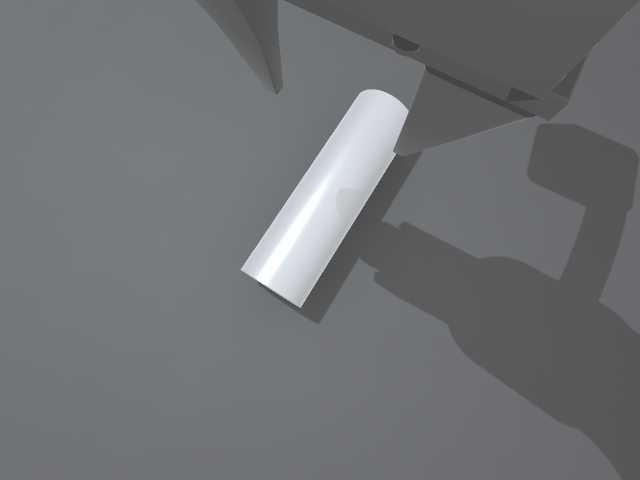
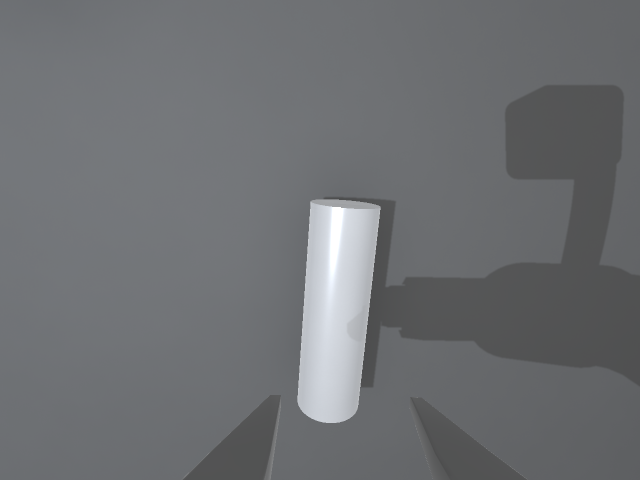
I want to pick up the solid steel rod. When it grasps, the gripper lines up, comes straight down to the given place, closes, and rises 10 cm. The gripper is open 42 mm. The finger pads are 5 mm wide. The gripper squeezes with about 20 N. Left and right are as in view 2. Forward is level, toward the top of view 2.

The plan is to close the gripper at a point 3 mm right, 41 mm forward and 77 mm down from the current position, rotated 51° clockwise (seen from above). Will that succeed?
No
